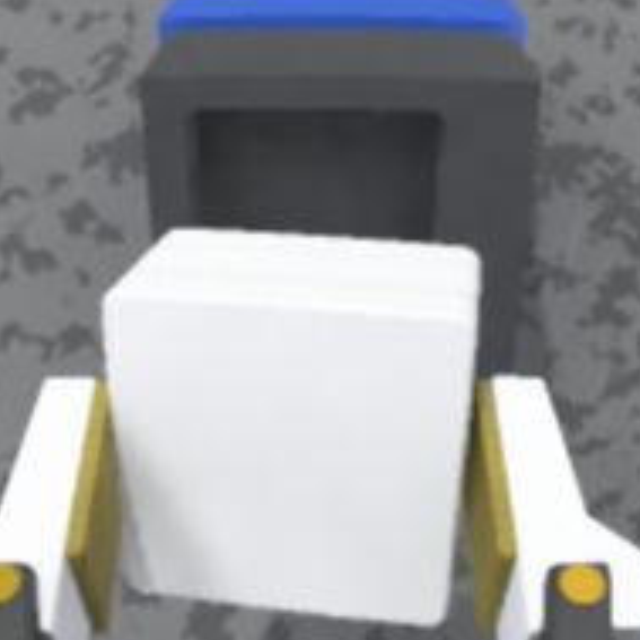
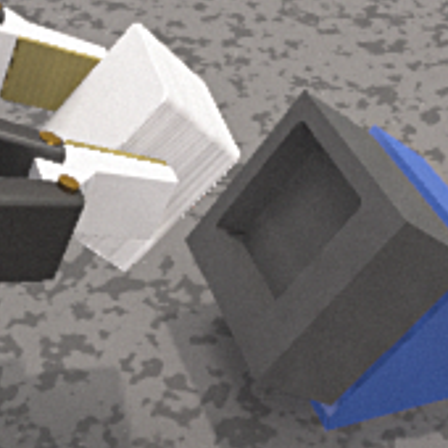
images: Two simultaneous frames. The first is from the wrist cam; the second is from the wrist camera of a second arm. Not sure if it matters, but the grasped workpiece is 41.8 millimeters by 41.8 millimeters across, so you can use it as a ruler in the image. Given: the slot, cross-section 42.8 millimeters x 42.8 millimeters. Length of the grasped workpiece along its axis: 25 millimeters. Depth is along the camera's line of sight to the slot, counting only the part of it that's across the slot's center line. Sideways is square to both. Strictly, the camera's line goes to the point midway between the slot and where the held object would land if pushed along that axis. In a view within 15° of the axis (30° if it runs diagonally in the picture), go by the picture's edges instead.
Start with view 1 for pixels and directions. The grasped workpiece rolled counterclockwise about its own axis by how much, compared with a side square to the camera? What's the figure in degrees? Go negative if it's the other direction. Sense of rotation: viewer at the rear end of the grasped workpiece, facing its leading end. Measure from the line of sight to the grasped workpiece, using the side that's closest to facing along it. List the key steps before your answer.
Across its leading end, its midline runs from (174, 369) to (464, 395)
Square to the camera, that would run from (179, 328) to (453, 436)
So it's rolled about 18° counterclockwise
=> +18
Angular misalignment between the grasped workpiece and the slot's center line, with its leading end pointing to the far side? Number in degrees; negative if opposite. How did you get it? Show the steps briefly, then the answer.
Leading end at (316, 381)
20 mm back along its center line: (289, 450)
If it were straight, that would be at (311, 471)
The difference has a component of 17.1 px to the near side
At about 6.53 px/mm, that's 17.1 / 6.53 = 2.6 mm
Its rear end leans asin(2.6 / 20) = 7° that way, so its leading end points to the far side
=> +7
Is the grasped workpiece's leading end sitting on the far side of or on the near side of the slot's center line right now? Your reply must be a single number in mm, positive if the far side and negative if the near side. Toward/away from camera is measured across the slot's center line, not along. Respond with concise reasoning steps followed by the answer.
View 1: leading end at (316, 381), slot at (315, 227)
View 2: leading end at (165, 175), slot at (282, 215)
Let g be the gap along the axis, d the offset away from view 1's camera, and s the offset to the right in view 1
s ≈ 1.8 mm
In view 1 it looks 21.2 mm out along the axis: 0.41 g + 0.91 d - 0.01 s = 21.2
In view 2 it looks 31.9 mm out along the axis: 0.76 g + 0.26 d - 0.59 s = 31.9
Solving: g = 41.8 mm, d = 4.5 mm
=> +4.5
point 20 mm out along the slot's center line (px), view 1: (311, 280)
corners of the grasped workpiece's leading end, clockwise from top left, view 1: (168, 231), (476, 251), (452, 521), (181, 492)
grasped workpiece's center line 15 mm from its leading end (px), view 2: (122, 141)
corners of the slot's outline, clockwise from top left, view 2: (301, 117), (364, 202), (262, 315), (213, 225)
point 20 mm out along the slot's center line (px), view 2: (233, 189)
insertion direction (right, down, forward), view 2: [0.73, 0.22, 0.65]
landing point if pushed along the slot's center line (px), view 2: (274, 230)
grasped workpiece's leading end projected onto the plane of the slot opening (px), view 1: (324, 250)
